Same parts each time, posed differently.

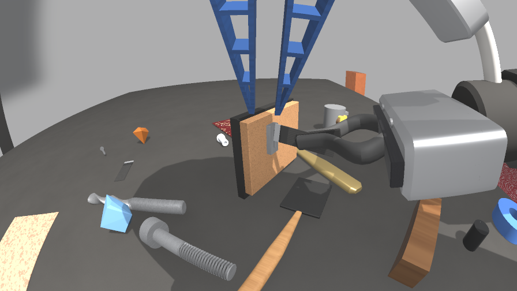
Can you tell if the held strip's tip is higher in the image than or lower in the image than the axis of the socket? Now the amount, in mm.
5 mm higher
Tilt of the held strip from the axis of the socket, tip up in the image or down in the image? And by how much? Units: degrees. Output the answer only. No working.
1.7° up
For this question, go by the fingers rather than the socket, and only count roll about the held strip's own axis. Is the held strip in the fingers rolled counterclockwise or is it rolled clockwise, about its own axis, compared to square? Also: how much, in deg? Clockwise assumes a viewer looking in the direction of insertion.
0.0°

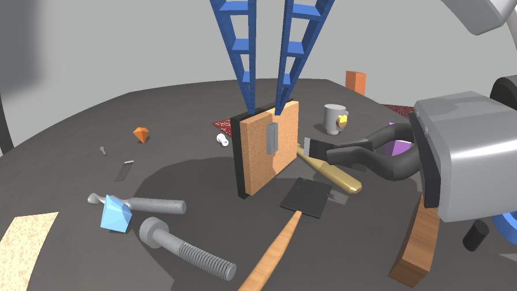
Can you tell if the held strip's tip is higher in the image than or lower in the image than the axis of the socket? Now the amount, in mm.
0 mm
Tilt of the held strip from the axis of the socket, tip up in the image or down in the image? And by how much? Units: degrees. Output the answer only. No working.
0.0°
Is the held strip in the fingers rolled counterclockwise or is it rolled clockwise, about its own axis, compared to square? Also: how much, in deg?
0.0°

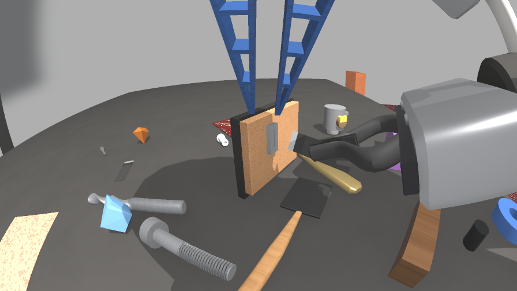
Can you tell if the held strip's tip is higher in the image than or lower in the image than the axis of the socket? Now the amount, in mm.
2 mm higher
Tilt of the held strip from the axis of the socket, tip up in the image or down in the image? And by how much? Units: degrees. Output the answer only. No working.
6.2° up
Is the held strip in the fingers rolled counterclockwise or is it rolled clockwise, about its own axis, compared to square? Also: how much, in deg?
17.0° clockwise

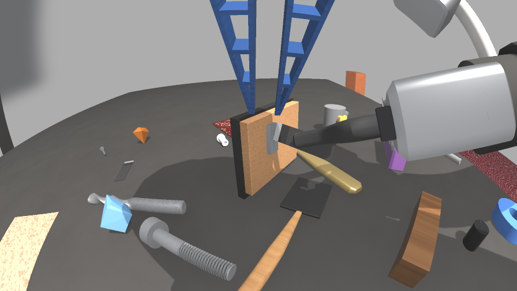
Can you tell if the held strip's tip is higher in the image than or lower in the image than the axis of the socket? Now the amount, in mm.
6 mm higher
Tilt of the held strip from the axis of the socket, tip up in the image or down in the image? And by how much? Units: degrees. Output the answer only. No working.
6.0° up
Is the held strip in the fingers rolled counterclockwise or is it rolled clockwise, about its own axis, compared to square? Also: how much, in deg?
0.1° clockwise

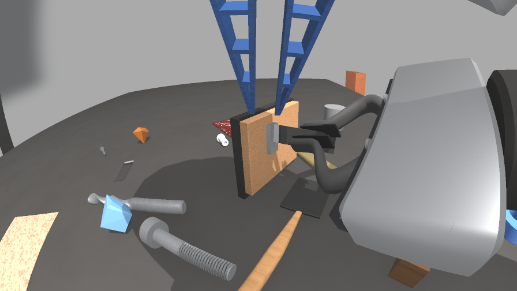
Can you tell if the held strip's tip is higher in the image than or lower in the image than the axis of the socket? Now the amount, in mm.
4 mm higher
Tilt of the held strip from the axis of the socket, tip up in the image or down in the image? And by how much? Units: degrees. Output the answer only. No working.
2.7° down
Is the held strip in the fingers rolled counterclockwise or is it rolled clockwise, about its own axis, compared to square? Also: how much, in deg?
32.4° clockwise

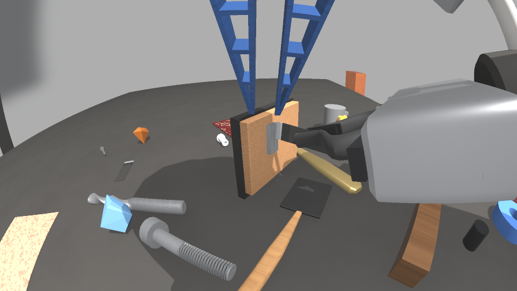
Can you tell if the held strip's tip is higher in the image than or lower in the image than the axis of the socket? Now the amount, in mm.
7 mm higher
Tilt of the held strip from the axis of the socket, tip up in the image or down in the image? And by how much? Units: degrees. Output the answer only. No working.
2.9° up
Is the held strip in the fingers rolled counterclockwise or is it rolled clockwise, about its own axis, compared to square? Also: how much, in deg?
1.2° clockwise

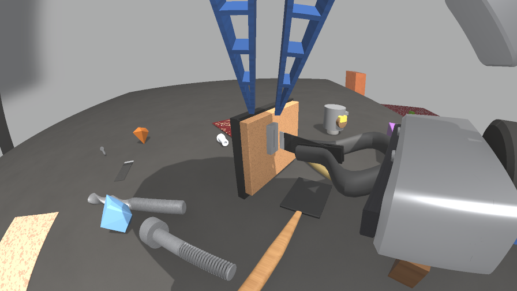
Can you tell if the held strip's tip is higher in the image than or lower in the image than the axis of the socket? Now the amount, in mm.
0 mm
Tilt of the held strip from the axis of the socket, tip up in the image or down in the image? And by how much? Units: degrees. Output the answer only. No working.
3.9° up
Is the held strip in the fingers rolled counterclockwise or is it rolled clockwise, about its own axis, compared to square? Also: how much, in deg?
0.5° counterclockwise

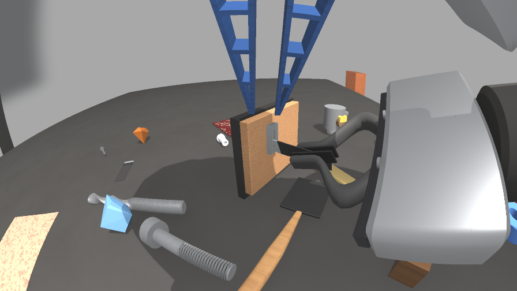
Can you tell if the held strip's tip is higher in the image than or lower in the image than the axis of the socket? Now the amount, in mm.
5 mm lower
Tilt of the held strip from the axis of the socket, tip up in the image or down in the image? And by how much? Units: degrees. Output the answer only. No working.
2.1° up
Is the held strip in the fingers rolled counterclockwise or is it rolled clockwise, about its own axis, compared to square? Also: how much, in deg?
0.2° clockwise
